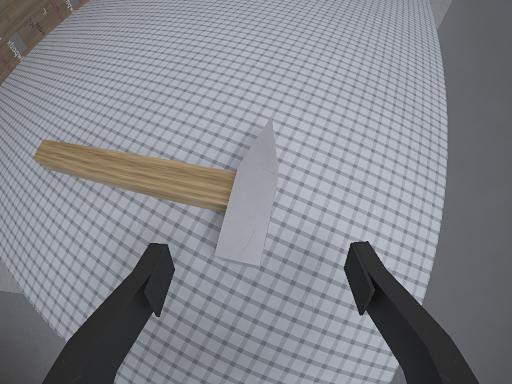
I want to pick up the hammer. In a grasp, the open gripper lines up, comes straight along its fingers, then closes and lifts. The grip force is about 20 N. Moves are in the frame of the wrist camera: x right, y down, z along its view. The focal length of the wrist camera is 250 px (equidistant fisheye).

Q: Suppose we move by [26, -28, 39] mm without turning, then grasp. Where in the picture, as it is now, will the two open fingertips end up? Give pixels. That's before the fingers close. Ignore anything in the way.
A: [223, 206] and [362, 204]

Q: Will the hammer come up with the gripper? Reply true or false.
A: false

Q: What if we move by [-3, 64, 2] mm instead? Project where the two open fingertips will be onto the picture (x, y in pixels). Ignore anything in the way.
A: [176, 345] and [331, 345]

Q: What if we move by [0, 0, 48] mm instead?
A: [191, 241] and [325, 240]

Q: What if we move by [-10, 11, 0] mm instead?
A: [157, 273] and [329, 274]
